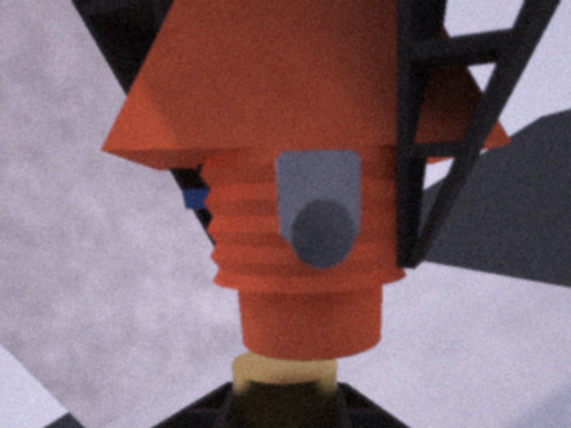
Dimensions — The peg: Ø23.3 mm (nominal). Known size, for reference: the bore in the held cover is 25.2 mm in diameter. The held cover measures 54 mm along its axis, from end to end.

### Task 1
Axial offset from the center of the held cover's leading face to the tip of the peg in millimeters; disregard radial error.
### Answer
7 mm

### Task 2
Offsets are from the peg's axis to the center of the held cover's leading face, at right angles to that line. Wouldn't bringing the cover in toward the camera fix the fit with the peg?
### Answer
No

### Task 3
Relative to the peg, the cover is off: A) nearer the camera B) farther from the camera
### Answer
A

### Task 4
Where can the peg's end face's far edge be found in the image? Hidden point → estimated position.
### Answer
(286, 345)

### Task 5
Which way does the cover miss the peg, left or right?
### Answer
right

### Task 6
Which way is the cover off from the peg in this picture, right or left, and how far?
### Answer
Right, 6 mm

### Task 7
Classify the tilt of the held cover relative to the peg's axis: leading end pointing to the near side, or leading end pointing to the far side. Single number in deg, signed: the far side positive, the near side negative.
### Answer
-0.1

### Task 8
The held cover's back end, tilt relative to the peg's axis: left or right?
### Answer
Left

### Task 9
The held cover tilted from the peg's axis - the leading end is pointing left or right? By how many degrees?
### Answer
2.4 degrees right

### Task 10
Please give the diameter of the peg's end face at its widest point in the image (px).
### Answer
106

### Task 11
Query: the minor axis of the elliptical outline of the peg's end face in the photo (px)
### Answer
38

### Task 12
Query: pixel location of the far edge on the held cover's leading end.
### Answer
(309, 320)

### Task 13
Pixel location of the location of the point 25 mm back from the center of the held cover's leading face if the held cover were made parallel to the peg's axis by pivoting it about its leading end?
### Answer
(313, 206)

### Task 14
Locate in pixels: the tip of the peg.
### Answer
(285, 362)

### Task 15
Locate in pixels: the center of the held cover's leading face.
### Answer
(311, 337)

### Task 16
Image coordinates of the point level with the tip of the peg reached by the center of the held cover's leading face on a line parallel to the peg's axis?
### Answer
(311, 369)

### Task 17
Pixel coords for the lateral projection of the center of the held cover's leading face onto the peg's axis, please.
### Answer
(284, 331)

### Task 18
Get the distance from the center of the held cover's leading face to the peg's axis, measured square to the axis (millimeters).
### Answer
7
